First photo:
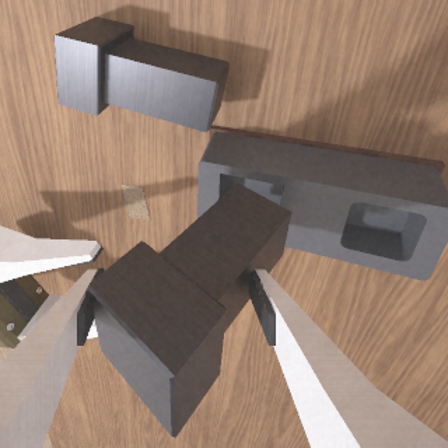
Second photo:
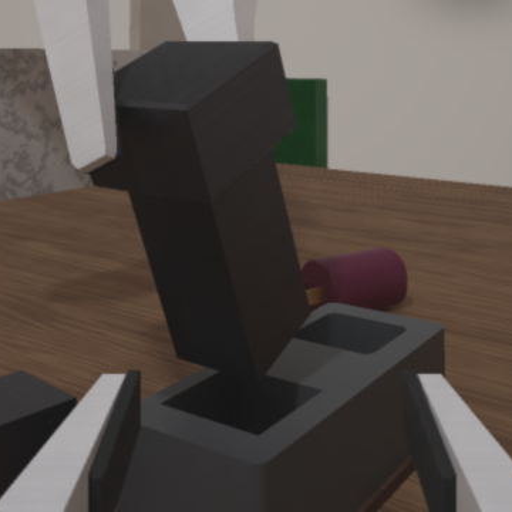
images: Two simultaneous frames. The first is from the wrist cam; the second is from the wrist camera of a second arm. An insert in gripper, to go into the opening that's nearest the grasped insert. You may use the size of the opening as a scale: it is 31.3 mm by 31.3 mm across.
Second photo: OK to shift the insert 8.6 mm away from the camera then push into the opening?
Not yet. That move goes the wrong way. Tilt the insert's back end 13 degrees right and 20 degrees away from the camera, pivoting on its tip. Shift the insert 8.6 mm toward the camera. Then push it straight in.
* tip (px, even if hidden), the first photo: (261, 217)
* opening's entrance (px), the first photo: (248, 203)
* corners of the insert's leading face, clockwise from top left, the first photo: (241, 184), (290, 210), (282, 250), (237, 222)
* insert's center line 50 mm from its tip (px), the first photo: (193, 291)
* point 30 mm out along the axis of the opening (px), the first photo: (238, 249)
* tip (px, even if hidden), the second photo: (246, 339)
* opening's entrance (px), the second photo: (243, 396)
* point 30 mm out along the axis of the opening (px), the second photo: (243, 281)
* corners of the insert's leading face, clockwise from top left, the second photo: (235, 302), (306, 318), (258, 382), (184, 360)
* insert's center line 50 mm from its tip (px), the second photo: (203, 180)
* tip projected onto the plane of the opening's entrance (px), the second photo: (245, 383)
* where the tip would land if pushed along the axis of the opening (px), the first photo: (264, 200)
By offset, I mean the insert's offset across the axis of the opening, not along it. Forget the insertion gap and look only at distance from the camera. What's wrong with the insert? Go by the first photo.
Too close to the camera.
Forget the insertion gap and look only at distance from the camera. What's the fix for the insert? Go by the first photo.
Move it away from the camera.
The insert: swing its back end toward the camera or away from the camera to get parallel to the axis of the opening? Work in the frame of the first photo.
toward
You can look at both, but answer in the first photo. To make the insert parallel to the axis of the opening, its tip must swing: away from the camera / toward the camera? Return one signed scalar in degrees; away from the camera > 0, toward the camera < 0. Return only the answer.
2
